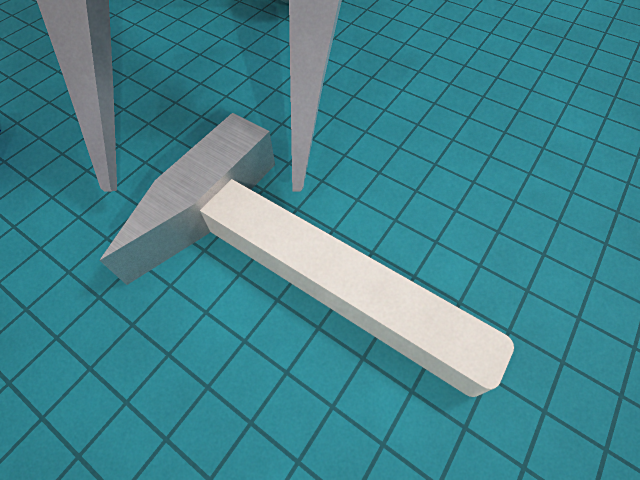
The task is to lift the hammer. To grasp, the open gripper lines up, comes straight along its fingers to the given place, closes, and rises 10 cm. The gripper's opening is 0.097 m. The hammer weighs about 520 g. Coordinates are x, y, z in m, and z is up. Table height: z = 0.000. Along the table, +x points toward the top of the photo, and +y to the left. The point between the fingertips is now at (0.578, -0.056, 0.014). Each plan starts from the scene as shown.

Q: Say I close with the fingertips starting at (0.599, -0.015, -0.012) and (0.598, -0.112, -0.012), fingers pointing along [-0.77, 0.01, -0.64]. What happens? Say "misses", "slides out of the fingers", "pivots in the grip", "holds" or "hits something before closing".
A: hits something before closing

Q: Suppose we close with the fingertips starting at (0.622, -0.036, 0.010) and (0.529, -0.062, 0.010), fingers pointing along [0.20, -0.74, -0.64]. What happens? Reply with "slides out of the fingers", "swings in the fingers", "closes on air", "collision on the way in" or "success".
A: success

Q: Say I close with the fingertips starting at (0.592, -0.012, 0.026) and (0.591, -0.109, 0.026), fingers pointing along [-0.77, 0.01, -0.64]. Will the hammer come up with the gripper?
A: No.

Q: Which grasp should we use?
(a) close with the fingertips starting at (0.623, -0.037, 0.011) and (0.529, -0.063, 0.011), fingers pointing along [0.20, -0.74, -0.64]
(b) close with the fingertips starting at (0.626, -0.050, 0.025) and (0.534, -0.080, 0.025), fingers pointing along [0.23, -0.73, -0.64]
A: (a)

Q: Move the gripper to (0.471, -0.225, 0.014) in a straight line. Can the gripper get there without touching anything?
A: No
